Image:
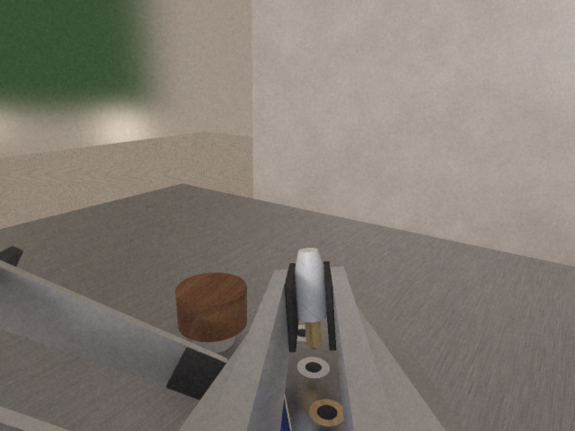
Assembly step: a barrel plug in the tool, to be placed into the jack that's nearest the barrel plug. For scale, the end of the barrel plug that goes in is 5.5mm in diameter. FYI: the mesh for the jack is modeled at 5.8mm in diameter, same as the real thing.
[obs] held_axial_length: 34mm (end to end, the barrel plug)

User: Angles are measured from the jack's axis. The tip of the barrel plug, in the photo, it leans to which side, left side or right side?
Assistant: right

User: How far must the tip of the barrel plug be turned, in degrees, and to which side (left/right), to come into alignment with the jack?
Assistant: 6 degrees, left

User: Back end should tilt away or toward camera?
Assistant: toward

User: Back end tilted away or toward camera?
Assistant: away
